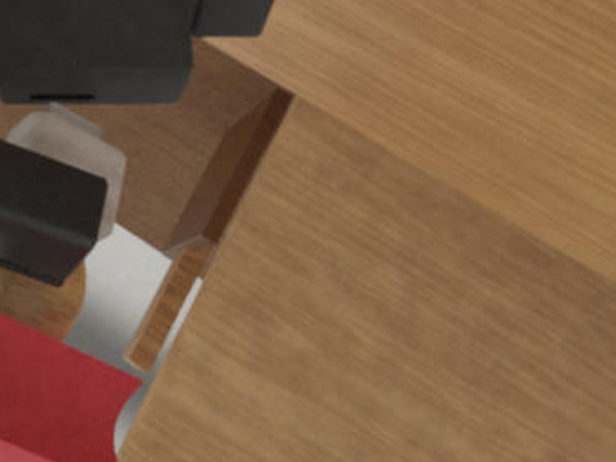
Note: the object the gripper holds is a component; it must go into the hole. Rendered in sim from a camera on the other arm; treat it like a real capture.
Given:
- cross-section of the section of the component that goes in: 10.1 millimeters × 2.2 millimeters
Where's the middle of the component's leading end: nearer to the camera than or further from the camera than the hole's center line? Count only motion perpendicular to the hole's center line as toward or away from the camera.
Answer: nearer

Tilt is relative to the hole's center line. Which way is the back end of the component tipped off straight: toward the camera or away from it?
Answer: The back end is tipped toward the camera.

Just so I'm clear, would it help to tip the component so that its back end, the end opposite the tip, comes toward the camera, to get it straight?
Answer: No
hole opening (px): (61, 97)

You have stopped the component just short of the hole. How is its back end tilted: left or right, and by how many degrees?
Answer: Left, 13°
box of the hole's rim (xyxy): [28, 94, 95, 100]
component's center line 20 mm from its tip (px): (43, 236)

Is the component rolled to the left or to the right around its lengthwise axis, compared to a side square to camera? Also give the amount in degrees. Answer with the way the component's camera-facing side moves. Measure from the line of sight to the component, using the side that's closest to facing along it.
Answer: 23 degrees right
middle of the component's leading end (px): (74, 117)

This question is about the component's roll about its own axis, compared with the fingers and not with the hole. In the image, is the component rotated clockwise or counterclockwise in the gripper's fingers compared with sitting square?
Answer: clockwise

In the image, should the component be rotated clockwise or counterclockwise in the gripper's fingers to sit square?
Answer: counterclockwise
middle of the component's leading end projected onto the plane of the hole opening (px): (74, 93)
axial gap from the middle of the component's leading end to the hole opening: 4 mm

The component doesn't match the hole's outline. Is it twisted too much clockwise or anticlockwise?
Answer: clockwise

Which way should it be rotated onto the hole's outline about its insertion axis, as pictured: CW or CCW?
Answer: CCW
